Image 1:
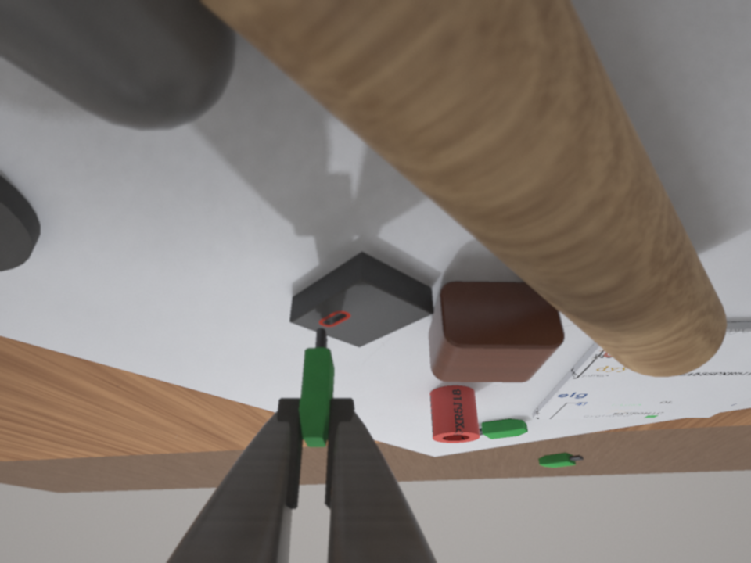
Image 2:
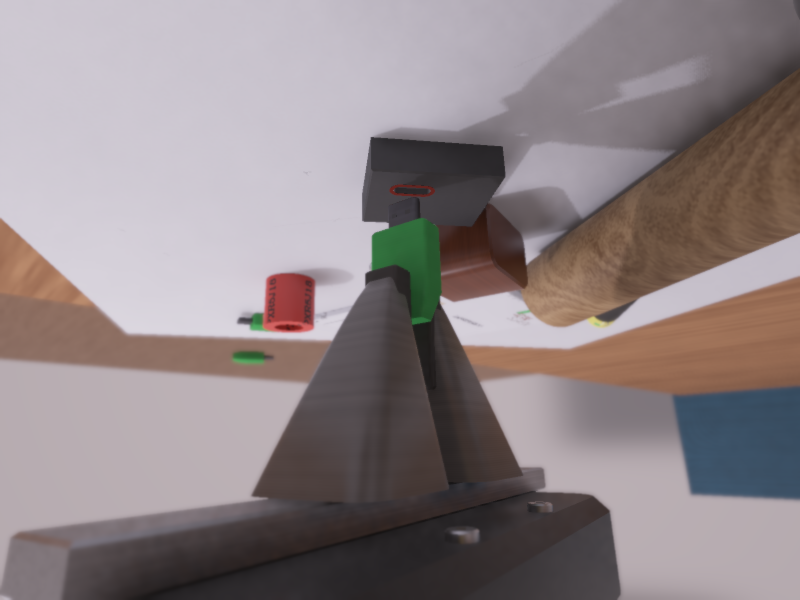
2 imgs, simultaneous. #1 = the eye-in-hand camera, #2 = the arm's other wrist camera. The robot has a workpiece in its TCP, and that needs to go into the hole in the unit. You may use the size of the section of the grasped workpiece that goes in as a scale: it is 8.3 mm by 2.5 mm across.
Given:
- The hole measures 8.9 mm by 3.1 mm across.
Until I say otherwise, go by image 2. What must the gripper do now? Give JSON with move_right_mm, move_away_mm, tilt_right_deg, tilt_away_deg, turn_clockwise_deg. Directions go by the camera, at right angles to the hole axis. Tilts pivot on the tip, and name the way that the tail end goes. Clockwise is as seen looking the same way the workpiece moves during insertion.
{"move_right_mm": 2.1, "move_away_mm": 2.5, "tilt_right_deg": 0, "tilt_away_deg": 0, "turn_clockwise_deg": 43}
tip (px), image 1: [322, 334]
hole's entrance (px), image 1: [334, 319]
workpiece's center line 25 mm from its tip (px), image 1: [315, 427]
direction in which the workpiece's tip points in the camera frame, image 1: [0.00, -0.85, 0.53]
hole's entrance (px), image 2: [412, 190]
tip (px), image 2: [403, 202]
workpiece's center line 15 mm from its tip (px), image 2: [405, 263]
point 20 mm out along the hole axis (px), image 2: [414, 269]
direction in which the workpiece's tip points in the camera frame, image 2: [-0.02, -0.96, 0.29]
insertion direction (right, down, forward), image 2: [-0.02, -0.96, 0.29]
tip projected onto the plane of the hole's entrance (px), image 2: [403, 185]
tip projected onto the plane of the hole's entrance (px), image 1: [323, 319]
